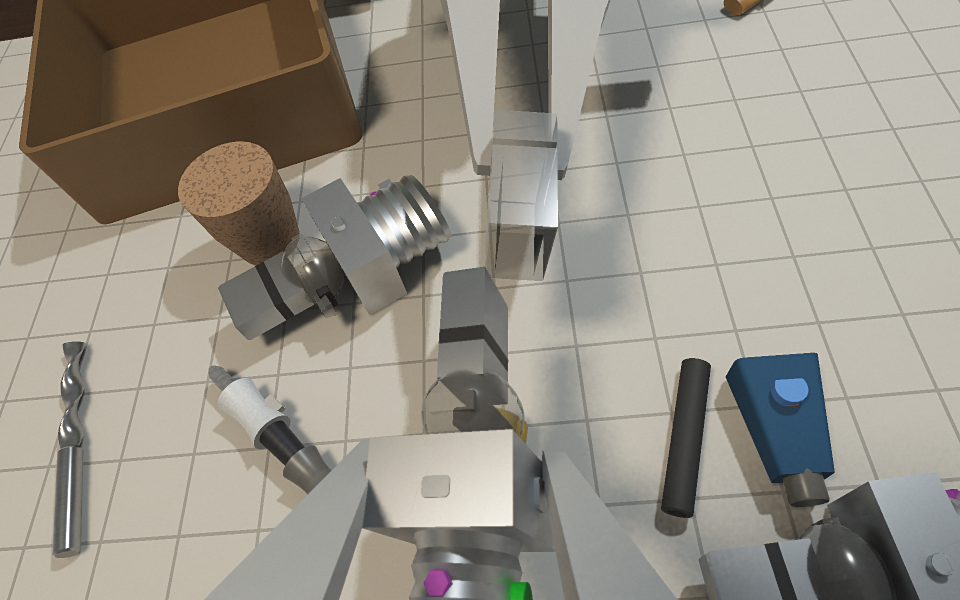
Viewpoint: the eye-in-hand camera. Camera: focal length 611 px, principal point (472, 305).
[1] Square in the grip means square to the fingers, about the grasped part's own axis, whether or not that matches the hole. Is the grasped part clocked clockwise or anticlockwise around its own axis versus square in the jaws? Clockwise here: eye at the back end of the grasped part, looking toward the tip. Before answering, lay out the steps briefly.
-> Across its tip, its midline runs from (458, 291) to (496, 286)
Square in the fingers, that would run from (457, 288) to (497, 289)
So it's rolled about 19° anticlockwise
Answer: Anticlockwise
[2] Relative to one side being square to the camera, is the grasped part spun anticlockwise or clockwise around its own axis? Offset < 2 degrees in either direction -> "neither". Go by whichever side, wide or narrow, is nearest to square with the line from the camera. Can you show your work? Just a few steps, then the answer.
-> Across its tip, its midline runs from (458, 291) to (496, 286)
Square to the camera, that would run from (457, 288) to (497, 289)
So it's rolled about 18° anticlockwise
Answer: Anticlockwise
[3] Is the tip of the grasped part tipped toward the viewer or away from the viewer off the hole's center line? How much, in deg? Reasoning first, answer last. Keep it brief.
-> If it were straight, the grasped part would be seen about 62° from end-on
It's seen about 61° from end-on
Its back end leans 62 - 61 = 1° toward the viewer, so its tip points away from the viewer
Answer: Away, 1 degree
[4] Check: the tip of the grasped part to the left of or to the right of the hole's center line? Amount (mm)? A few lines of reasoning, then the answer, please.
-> Tip at (477, 288), hole at (517, 255)
Gap along the axis ≈ 10.0 mm
Pushed straight in, it lands at (479, 250)
Its miss has a component of 38.5 px to the left
Scale that way ≈ 4.37 px/mm
Offset = 38.5 / 4.37 = 8.8 mm
Answer: Left, 8.8 mm
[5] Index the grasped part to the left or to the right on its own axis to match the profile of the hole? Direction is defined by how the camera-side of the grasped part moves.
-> Right
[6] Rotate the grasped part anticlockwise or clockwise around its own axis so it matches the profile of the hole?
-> Clockwise
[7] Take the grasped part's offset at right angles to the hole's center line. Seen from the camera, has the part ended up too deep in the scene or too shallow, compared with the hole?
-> Too shallow
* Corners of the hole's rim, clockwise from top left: (500, 232), (543, 234), (533, 276), (494, 273)
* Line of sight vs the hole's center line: 59 degrees
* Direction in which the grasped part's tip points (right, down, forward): [0.03, -0.89, 0.46]
